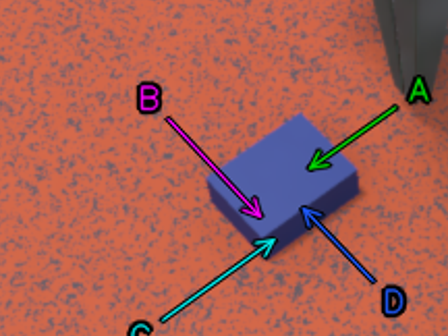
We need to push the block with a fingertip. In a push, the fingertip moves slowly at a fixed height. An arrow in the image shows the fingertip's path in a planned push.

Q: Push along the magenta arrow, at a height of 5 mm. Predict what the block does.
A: It slides, and turns counterclockwise by about 45° (seen from above).
